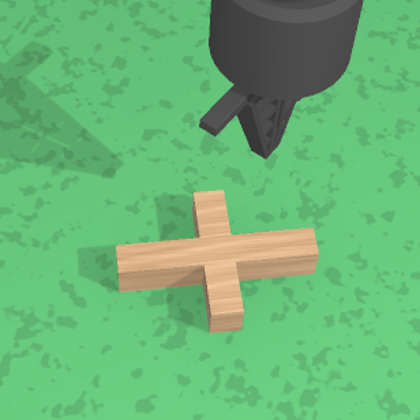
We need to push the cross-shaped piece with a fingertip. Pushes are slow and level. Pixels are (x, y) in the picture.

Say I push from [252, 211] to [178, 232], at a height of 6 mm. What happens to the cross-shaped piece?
It slides, and turns counterclockwise by about 40° (seen from above).
